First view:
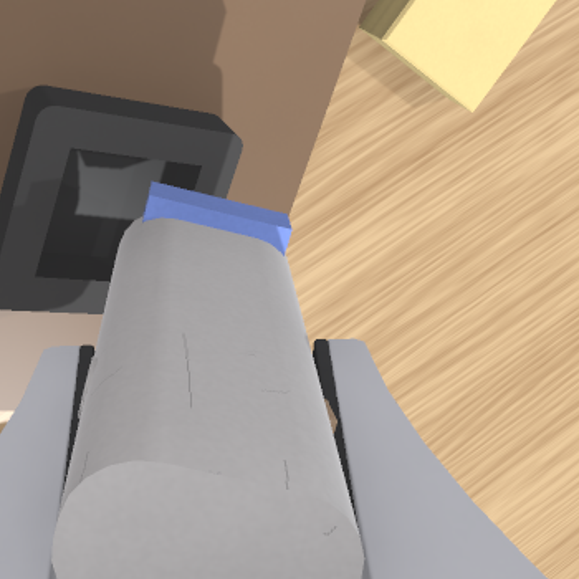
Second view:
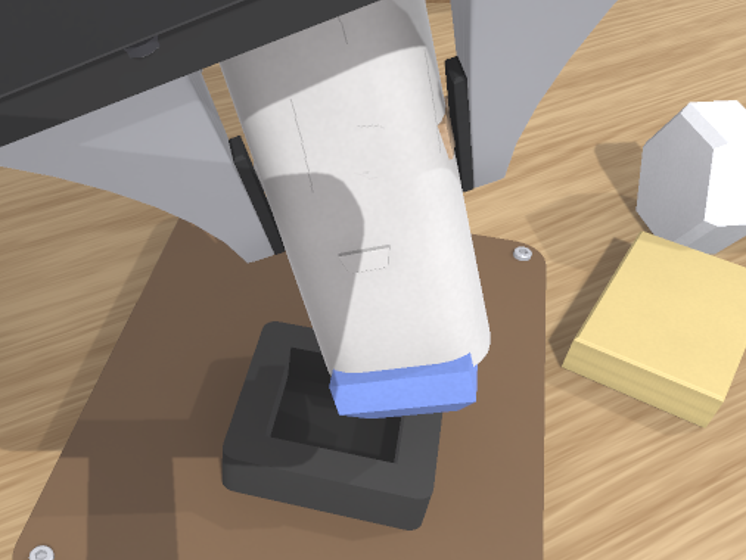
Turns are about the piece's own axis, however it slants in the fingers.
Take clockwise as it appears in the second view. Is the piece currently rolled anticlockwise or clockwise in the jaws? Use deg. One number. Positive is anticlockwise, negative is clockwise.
-16
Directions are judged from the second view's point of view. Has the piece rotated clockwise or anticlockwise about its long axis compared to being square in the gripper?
clockwise
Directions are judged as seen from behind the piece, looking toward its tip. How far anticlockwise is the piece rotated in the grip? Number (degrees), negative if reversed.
-16
